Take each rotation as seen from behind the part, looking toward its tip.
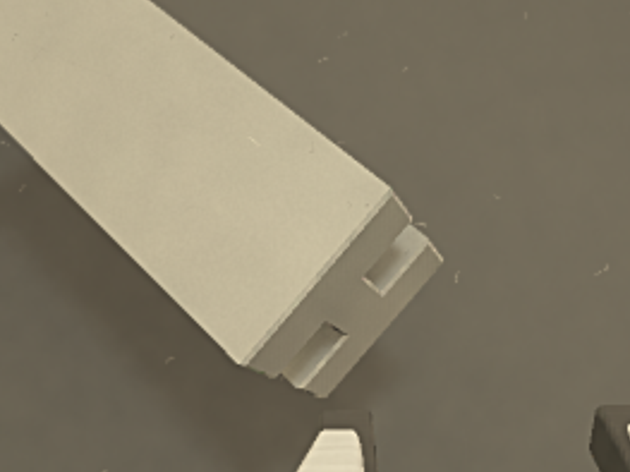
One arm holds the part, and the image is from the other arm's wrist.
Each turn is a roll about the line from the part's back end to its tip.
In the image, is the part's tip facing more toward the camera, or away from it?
toward

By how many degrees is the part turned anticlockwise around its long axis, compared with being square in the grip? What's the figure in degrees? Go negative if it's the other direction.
-30
